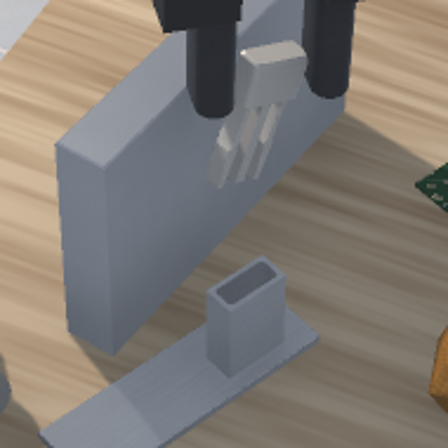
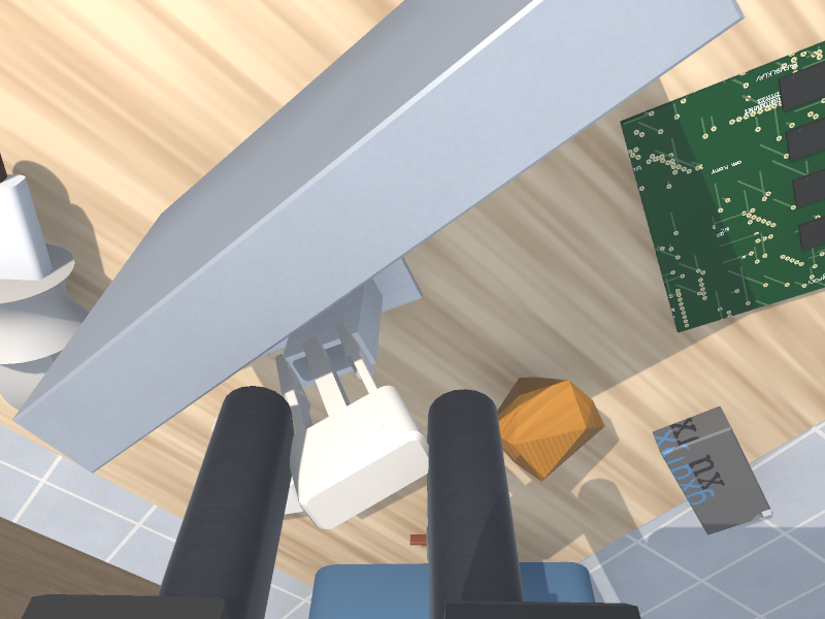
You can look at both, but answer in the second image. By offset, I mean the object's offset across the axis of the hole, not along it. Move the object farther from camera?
Yes
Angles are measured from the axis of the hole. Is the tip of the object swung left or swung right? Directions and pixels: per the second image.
It's swung left.
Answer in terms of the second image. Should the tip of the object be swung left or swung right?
It should be swung right.
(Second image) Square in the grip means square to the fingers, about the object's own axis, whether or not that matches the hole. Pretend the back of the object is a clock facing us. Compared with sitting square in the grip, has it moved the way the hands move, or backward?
It has moved backward, 24.7°.
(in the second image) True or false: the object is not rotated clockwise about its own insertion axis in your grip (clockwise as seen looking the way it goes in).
True
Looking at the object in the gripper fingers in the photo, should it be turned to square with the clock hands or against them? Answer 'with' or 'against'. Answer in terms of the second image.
with
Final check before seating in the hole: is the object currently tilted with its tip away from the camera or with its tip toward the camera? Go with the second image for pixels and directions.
It is tilted with its tip 12.2° away from the camera.
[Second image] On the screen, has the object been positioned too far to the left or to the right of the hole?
It has been positioned too far to the left.
